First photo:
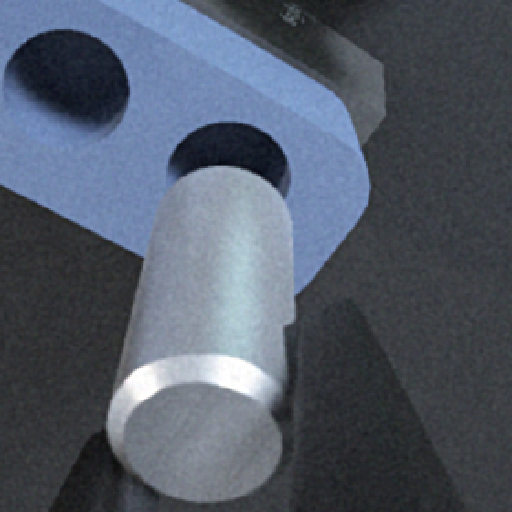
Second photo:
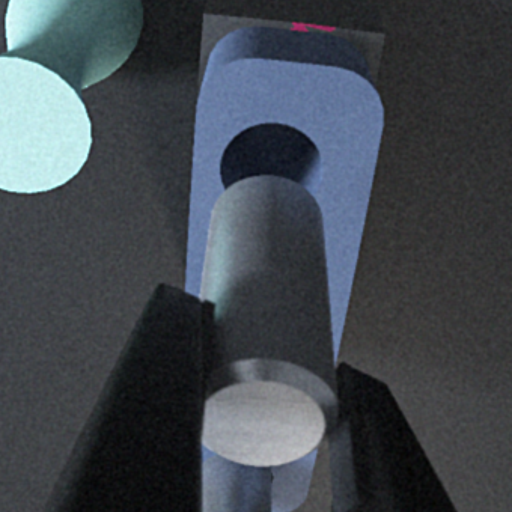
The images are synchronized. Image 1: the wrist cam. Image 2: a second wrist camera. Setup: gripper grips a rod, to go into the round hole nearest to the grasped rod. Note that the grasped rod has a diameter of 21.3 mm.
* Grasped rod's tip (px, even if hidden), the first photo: [223, 223]
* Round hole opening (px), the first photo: [228, 178]
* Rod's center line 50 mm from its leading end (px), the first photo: [203, 430]
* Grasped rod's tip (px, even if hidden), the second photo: [266, 219]
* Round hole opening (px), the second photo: [271, 170]
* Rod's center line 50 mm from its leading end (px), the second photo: [261, 412]
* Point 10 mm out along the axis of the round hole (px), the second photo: [271, 191]
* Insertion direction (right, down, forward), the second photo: [0.00, -0.58, 0.82]
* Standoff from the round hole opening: 19 mm
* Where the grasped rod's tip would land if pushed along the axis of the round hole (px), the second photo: [267, 176]
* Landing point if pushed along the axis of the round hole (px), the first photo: [223, 171]

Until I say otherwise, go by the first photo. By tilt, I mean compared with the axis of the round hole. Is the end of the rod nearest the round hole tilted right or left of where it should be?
right

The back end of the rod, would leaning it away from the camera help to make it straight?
Yes

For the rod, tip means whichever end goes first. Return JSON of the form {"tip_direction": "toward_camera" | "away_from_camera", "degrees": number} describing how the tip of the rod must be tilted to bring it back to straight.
{"tip_direction": "toward_camera", "degrees": 2}

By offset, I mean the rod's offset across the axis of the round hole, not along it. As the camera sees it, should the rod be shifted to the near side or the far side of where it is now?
the far side
